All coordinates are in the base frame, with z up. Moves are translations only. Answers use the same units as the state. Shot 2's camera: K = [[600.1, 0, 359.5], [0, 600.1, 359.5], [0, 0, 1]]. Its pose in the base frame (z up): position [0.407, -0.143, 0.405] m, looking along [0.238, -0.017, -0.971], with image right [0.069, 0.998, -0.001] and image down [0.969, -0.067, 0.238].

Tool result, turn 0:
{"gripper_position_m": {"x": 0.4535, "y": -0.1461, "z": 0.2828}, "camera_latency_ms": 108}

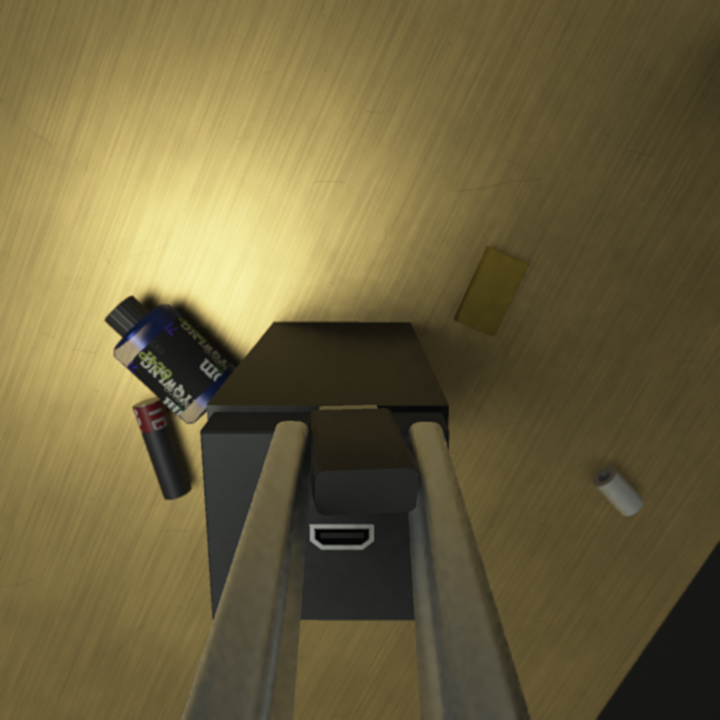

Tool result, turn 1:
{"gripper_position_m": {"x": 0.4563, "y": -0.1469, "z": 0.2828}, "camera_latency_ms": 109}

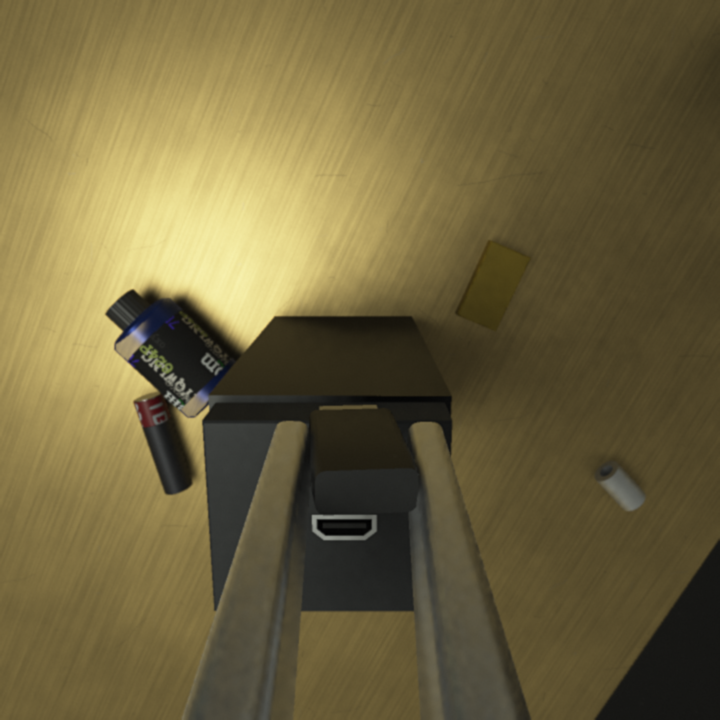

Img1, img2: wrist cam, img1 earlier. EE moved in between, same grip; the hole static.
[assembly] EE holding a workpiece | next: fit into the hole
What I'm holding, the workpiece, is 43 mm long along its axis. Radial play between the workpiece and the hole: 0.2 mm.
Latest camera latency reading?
109 ms

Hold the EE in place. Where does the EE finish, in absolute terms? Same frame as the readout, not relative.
{"x": 0.4563, "y": -0.1469, "z": 0.2828}

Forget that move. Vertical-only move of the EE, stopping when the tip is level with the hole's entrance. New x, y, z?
{"x": 0.4563, "y": -0.1469, "z": 0.2820}
